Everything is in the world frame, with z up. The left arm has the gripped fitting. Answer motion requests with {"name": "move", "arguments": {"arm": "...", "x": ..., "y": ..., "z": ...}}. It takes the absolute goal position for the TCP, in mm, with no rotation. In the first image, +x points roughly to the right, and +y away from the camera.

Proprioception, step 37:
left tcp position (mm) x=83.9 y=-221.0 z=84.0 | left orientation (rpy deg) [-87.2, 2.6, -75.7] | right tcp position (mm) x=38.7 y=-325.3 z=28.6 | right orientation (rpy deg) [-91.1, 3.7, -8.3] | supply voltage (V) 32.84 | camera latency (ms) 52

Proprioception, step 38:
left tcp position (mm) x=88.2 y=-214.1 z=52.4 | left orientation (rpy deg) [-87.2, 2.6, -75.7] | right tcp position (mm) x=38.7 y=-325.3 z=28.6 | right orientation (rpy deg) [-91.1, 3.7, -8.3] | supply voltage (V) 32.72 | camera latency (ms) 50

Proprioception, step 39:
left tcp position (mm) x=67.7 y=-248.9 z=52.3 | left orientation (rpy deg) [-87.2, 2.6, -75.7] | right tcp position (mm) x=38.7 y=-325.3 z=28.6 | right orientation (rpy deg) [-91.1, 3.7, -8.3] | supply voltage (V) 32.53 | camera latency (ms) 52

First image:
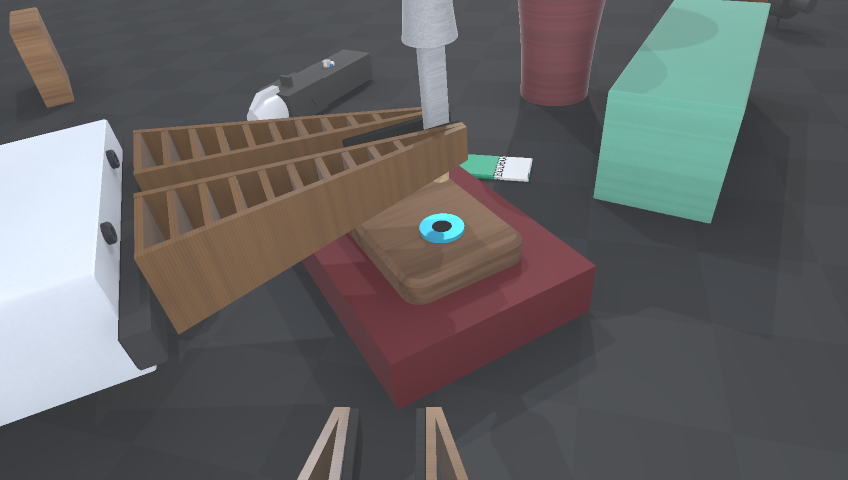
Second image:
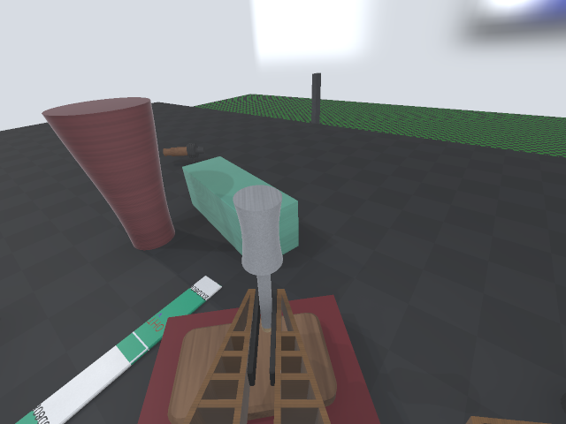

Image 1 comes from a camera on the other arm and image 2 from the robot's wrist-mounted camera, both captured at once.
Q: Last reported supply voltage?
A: 32.53 V
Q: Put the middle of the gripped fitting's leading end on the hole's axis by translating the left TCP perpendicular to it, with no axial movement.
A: {"name": "move", "arguments": {"arm": "left", "x": 66.0, "y": -258.4, "z": 52.3}}
